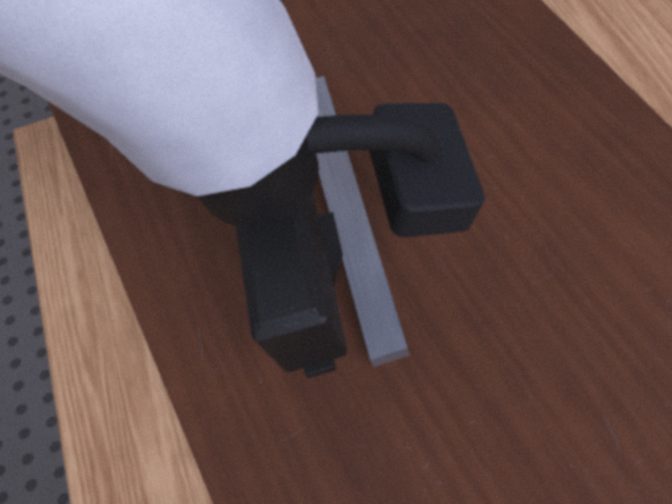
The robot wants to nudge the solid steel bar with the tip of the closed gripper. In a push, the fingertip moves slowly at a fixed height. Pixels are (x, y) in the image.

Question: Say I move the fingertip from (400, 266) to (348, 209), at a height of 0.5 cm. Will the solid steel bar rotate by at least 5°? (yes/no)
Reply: yes
